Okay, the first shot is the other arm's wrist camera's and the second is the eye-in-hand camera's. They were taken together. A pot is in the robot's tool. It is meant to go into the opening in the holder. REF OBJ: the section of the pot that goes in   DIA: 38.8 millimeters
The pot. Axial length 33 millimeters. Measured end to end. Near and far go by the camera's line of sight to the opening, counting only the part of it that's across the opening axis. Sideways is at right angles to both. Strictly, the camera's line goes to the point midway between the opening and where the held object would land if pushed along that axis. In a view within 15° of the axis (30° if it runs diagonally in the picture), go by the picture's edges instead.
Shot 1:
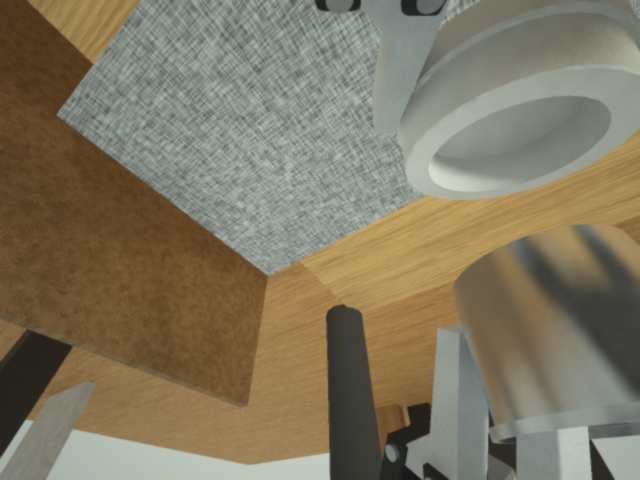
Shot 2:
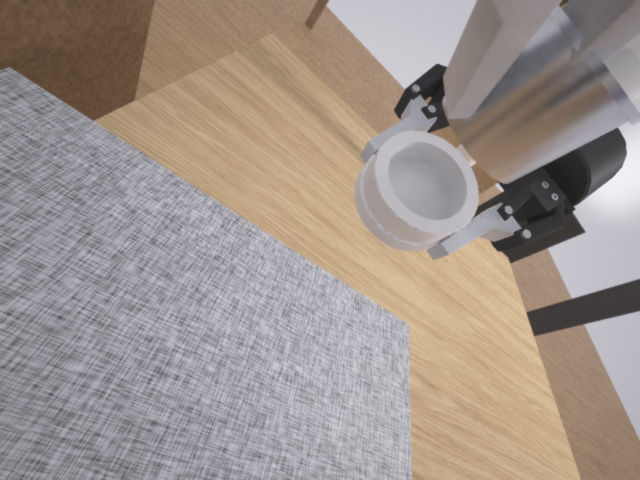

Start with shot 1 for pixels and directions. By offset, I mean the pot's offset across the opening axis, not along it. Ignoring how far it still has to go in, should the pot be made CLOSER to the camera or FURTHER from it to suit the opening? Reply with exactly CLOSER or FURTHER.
CLOSER
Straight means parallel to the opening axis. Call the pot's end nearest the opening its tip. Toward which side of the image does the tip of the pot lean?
Left
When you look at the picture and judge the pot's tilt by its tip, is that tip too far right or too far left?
The tip is too far left.
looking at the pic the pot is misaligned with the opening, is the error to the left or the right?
to the left
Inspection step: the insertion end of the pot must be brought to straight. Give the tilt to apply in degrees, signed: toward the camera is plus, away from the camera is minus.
16°
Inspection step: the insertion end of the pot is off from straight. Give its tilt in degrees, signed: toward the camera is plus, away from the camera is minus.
-16°
